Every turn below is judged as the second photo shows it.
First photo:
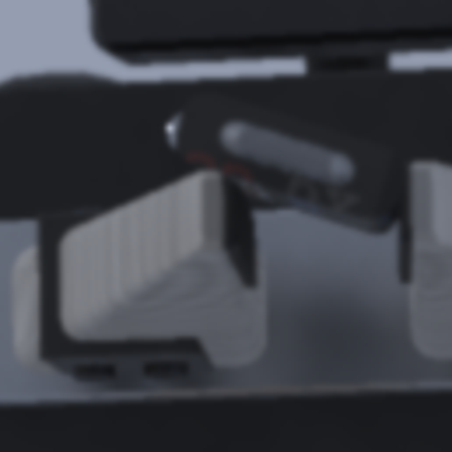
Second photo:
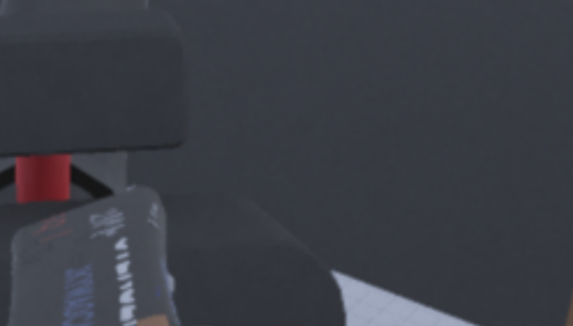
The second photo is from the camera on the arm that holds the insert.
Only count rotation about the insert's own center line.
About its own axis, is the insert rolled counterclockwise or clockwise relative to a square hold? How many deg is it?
20 degrees counterclockwise
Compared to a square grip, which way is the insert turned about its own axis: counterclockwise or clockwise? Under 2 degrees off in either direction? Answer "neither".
counterclockwise
